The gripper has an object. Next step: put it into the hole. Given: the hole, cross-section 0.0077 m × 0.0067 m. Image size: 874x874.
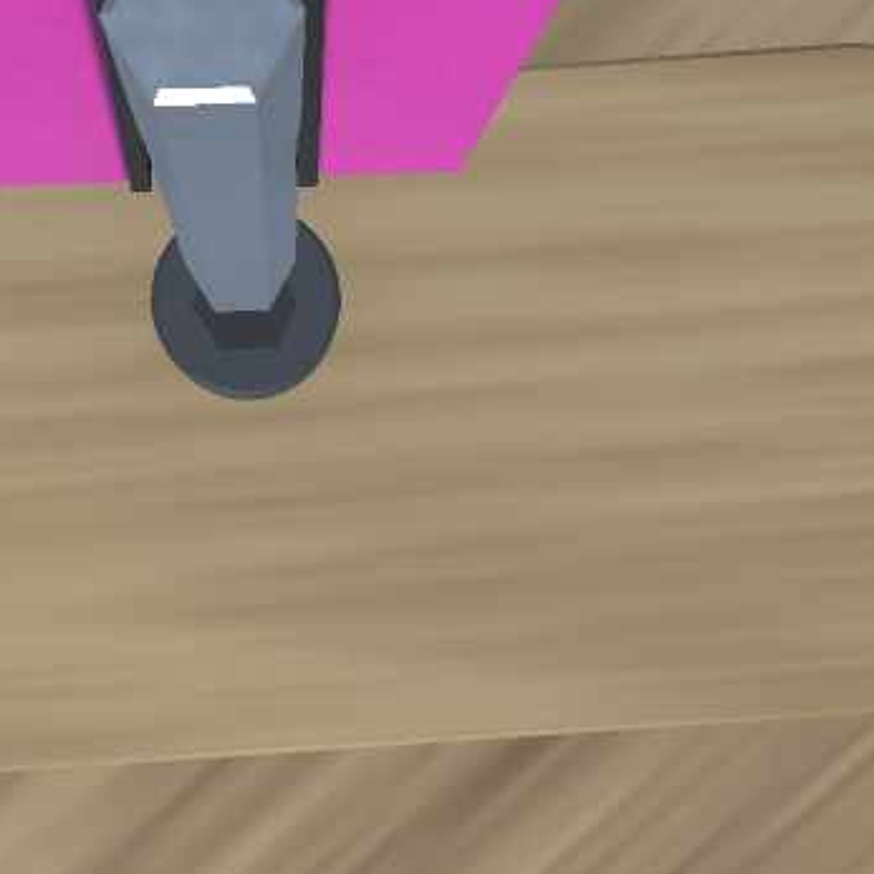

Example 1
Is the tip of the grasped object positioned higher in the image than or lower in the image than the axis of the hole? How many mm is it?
1 mm higher
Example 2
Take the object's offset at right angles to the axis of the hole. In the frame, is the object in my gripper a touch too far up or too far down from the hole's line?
up
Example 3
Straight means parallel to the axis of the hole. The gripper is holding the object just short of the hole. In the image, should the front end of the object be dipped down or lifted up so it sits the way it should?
up
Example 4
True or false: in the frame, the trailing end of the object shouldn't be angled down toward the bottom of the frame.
False
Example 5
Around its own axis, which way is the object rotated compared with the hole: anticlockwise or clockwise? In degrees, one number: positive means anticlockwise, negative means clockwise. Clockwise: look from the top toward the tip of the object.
-2
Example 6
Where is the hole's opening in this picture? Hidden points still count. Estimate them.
(245, 299)
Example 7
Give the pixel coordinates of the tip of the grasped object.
(240, 263)
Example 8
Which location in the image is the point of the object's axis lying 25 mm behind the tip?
(229, 191)
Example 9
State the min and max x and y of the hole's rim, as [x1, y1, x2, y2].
[192, 248, 298, 350]
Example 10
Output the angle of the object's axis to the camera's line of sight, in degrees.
8
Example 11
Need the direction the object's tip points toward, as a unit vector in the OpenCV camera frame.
[0.00, -0.10, 1.00]
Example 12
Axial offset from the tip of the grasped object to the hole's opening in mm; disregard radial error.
Can't tell exactly from nearly end-on: probably 7 to 22 mm. A side view would help.
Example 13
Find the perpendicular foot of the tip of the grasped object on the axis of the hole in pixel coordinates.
(242, 284)
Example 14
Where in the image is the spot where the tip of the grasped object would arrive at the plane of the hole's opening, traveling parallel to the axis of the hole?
(243, 280)
